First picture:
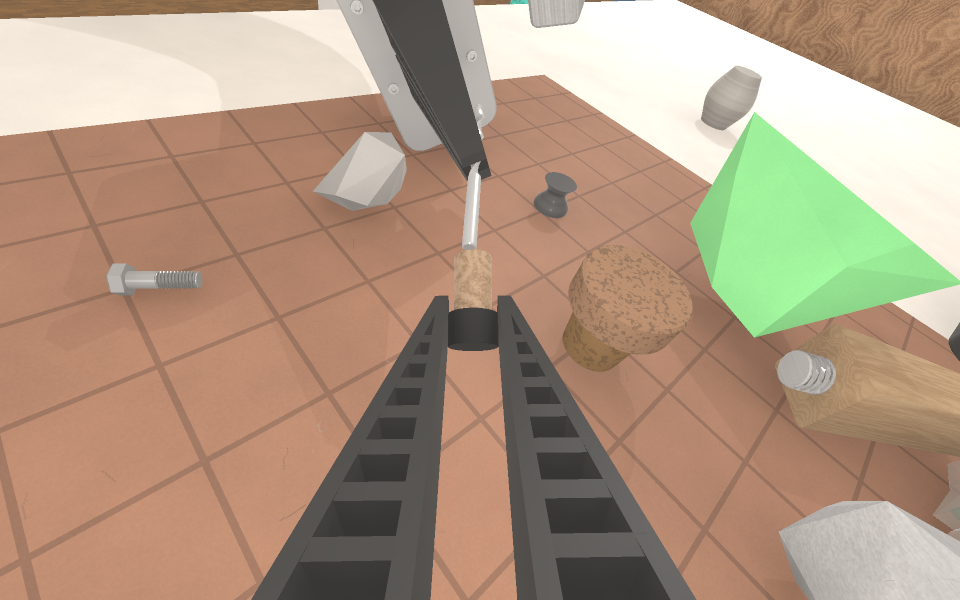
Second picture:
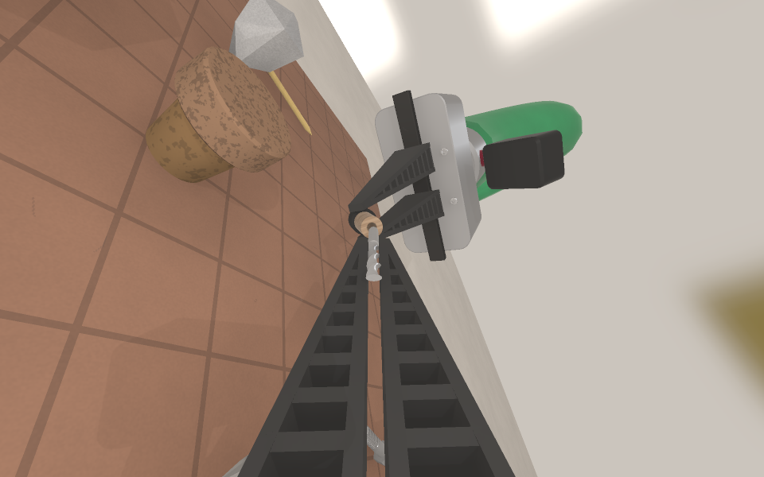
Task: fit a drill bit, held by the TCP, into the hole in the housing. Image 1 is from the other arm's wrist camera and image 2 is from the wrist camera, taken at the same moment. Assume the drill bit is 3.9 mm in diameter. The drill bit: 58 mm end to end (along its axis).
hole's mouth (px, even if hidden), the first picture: (473, 257)
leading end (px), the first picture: (469, 247)
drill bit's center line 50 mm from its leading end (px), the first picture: (478, 125)
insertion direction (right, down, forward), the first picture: [0.01, 0.96, -0.27]
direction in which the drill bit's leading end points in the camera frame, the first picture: [-0.05, 0.88, -0.48]
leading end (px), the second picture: (373, 231)
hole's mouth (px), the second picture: (371, 227)
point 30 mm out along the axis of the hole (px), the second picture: (392, 242)
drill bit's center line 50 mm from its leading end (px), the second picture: (373, 267)
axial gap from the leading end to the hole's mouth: 2.8 mm
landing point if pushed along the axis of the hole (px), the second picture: (371, 229)
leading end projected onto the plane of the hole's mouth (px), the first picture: (469, 257)

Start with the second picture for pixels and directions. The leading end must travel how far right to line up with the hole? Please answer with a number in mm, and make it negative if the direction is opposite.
0.0

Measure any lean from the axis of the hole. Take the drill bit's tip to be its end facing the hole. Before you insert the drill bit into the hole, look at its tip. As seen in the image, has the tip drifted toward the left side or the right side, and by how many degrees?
The right side, 14 degrees

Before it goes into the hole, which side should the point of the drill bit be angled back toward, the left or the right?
It should be angled back toward the left.

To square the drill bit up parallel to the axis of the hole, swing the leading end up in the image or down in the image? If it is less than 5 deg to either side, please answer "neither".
neither

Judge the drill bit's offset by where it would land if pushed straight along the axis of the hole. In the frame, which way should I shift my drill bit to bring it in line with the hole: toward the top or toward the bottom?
top

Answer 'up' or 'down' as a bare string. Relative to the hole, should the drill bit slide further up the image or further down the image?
up
